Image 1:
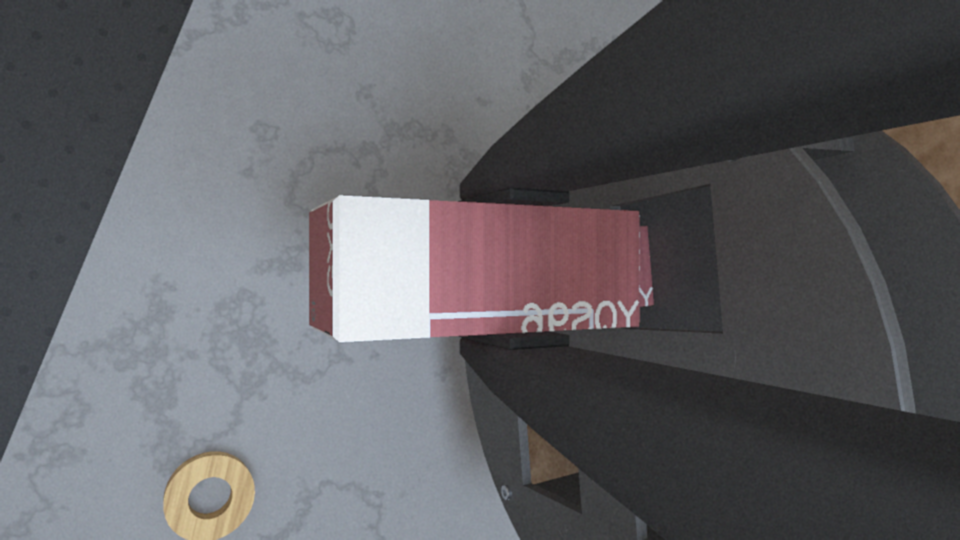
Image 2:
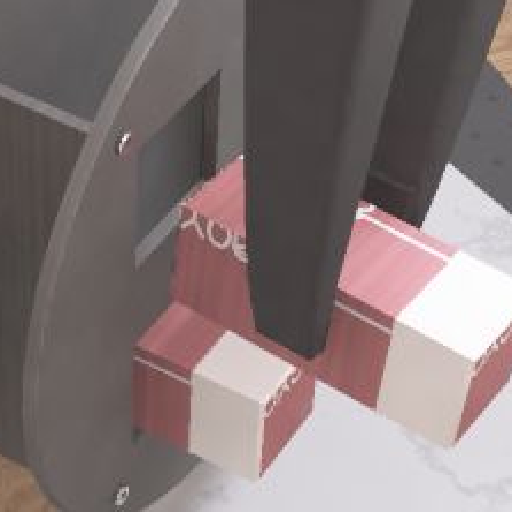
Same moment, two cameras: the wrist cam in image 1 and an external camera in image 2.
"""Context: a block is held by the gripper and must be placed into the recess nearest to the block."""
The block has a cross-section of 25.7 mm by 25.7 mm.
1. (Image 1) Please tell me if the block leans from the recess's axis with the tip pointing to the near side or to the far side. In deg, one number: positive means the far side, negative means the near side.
-2
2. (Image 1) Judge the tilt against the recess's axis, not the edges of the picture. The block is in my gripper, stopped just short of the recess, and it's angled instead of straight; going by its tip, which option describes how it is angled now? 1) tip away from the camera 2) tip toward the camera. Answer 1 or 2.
2
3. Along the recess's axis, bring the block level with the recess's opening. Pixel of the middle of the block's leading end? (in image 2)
(177, 205)
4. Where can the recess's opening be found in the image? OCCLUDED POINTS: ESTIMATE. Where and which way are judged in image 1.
(660, 263)
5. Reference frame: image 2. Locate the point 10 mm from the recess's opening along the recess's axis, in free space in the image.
(220, 186)
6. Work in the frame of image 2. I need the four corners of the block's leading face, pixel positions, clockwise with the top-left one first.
(181, 204), (247, 147), (234, 233), (170, 291)
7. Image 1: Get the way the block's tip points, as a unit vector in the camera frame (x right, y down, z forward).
[0.90, 0.00, 0.43]
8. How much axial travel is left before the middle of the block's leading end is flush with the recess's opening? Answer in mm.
7.7 mm
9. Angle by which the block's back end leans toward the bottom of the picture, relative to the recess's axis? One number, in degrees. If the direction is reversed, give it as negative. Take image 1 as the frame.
-3
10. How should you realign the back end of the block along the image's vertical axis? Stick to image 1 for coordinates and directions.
Tilt it down
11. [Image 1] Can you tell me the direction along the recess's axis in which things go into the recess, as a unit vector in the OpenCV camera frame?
[0.88, -0.06, 0.47]
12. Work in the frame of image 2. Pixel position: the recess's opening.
(178, 168)
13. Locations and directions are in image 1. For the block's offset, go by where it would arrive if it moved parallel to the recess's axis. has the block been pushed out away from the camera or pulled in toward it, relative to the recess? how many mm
pushed out away from the camera, 10.4 mm
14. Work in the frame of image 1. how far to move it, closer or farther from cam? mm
closer, 10.4 mm
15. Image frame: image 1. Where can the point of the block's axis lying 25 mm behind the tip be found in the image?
(516, 268)
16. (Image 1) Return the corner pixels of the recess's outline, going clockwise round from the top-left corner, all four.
(610, 206), (710, 183), (723, 333), (620, 328)
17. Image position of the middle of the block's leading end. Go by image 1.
(606, 268)
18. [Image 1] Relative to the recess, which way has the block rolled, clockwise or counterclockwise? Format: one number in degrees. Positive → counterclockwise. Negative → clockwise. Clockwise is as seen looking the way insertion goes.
-3
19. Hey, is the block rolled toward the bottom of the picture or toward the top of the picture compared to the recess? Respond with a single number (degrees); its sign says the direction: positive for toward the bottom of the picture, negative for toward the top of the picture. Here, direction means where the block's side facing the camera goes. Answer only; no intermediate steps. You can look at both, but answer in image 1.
3
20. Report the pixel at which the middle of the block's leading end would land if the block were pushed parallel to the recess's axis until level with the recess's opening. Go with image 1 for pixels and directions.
(629, 267)
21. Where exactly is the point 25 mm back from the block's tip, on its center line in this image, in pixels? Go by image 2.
(309, 273)
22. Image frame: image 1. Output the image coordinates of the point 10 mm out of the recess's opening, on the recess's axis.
(628, 265)
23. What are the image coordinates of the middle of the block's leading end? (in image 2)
(208, 219)
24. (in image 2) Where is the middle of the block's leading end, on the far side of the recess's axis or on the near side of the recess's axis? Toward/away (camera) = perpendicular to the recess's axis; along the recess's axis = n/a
Far side
